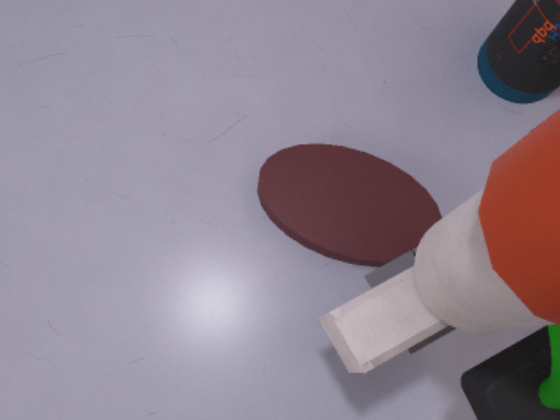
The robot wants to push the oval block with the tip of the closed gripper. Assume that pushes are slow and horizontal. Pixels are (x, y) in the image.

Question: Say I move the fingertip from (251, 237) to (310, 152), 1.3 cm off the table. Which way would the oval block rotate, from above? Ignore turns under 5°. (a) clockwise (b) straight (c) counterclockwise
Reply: a
